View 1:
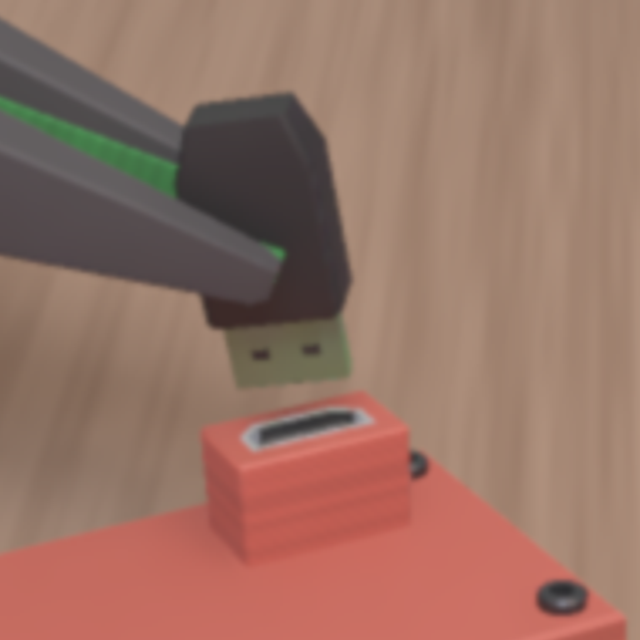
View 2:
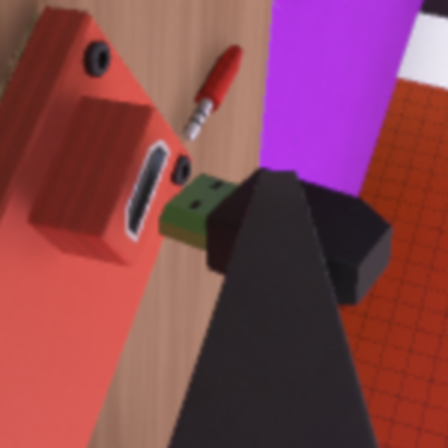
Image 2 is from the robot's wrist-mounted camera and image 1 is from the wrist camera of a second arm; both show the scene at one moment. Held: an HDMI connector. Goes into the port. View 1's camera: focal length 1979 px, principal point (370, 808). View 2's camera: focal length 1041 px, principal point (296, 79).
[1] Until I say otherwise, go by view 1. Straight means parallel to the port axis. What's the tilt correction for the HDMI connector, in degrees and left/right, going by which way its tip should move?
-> 8° left
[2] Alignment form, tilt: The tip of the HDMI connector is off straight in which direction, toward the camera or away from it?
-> The tip is off straight by 3° away from the camera.
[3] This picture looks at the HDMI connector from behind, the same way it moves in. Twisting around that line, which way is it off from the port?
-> Clockwise.
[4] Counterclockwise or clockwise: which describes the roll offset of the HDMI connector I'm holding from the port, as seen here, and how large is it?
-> Clockwise, 34°.
